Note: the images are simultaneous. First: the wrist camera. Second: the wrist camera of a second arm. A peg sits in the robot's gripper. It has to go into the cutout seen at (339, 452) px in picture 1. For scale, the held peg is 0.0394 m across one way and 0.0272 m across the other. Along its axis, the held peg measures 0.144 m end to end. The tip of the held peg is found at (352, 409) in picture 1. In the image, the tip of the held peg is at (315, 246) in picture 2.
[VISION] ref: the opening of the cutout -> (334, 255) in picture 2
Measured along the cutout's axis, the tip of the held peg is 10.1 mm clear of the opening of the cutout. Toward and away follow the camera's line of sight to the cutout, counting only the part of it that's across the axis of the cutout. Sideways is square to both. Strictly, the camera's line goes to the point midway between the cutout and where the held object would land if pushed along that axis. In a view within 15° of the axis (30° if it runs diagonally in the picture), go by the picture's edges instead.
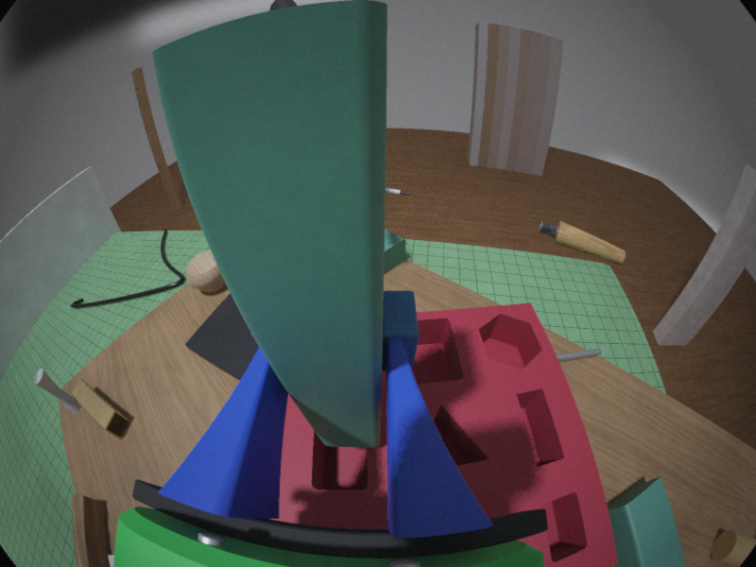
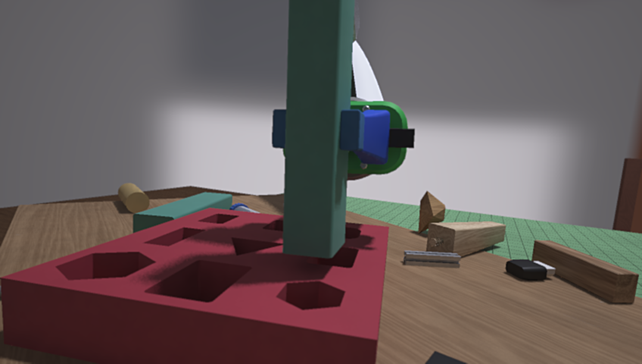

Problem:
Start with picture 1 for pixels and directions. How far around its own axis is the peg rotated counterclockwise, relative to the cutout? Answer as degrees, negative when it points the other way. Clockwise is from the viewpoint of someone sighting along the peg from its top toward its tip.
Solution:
-3
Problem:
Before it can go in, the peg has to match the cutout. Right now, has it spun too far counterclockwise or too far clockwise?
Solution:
clockwise
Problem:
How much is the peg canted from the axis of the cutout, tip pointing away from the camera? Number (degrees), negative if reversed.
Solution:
3
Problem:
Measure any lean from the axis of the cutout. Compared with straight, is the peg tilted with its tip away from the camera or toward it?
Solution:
It's tilted with its tip away from the camera.
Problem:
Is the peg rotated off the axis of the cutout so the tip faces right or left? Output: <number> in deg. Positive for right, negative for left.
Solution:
-1
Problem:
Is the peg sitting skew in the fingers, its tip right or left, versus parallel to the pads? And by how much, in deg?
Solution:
0°
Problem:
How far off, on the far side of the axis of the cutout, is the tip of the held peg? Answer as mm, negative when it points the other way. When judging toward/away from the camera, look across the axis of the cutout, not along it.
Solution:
15.4
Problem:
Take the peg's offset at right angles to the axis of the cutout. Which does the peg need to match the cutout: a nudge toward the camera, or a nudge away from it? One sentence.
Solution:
It needs a nudge toward the camera.
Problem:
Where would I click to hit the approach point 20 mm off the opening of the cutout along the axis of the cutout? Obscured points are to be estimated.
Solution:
(332, 442)
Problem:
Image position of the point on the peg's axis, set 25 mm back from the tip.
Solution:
(348, 390)
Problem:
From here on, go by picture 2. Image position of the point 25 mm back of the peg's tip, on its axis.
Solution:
(317, 203)
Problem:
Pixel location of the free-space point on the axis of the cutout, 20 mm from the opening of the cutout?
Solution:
(336, 223)
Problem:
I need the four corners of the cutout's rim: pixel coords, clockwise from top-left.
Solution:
(319, 244), (359, 249), (352, 268), (304, 262)
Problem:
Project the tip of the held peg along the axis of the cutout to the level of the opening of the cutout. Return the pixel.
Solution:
(314, 264)
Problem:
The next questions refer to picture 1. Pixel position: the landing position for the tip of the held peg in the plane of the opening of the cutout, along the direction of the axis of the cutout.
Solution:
(354, 416)
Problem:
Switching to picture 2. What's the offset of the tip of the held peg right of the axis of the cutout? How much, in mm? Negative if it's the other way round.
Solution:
-11.3
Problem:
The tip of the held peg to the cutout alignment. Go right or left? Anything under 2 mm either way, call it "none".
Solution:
right
